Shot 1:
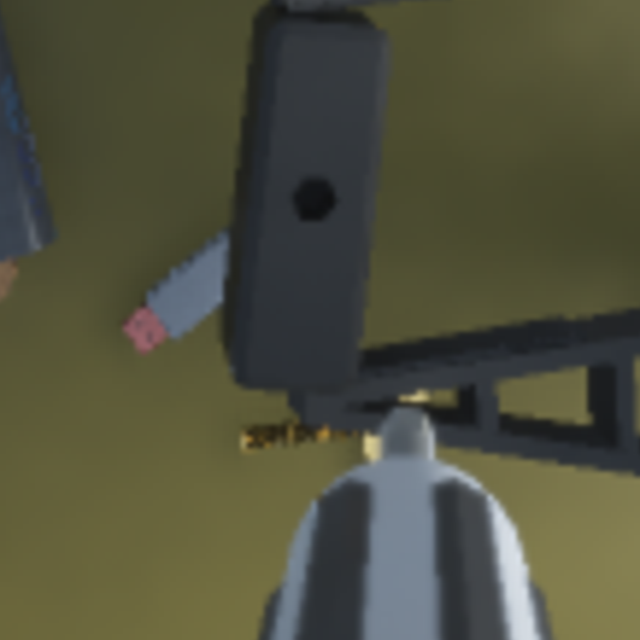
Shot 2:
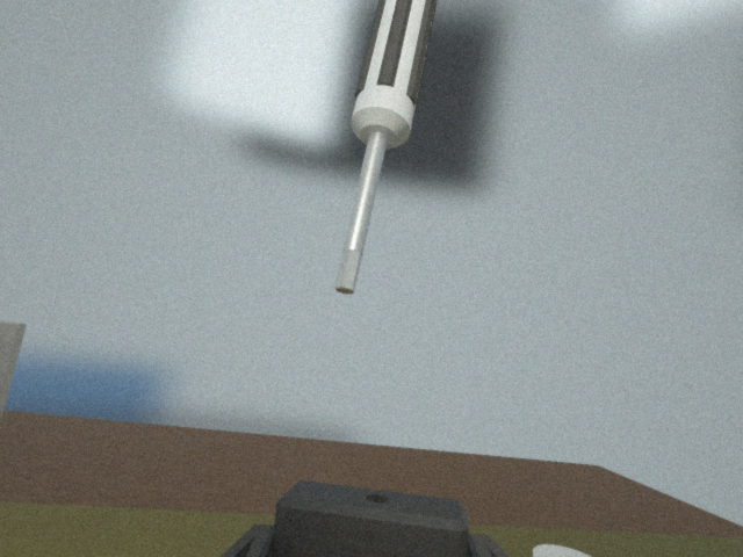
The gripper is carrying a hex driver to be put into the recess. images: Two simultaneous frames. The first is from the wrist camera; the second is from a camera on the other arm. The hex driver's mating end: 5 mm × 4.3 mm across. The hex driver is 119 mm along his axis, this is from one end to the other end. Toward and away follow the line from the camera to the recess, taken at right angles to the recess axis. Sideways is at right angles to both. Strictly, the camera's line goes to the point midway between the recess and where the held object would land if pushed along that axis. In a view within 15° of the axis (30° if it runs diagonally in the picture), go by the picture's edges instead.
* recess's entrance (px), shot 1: [314, 199]
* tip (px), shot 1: [406, 432]
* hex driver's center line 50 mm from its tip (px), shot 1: [405, 595]
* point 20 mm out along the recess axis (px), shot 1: [340, 245]
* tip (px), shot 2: [344, 291]
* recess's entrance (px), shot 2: [377, 498]
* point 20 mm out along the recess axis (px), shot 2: [381, 406]
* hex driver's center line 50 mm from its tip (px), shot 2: [382, 120]
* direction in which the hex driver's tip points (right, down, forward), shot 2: [-0.19, 0.93, -0.31]
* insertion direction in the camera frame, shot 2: [-0.06, 0.99, -0.15]
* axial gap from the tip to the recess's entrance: 45.9 mm
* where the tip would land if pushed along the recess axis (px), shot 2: [330, 498]
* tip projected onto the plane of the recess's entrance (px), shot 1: [333, 290]
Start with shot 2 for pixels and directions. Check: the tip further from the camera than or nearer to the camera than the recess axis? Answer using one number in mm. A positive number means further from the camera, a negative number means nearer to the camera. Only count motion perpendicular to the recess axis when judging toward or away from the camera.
-1.4
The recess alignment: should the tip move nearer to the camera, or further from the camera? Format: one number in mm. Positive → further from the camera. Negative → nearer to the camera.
1.4
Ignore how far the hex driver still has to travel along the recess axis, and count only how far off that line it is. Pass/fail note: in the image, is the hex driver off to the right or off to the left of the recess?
Off to the left
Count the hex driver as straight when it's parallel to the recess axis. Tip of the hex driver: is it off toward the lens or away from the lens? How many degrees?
Toward the lens, 10°
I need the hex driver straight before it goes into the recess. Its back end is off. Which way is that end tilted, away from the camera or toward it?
Away from the camera.
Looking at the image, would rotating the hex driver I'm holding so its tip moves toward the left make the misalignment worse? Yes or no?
Yes
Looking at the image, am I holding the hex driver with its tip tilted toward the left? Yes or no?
Yes
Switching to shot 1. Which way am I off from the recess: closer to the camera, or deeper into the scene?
Deeper into the scene.
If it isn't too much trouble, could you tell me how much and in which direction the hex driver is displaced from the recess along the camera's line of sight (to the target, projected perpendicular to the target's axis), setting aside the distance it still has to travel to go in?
10.0 mm away from the camera
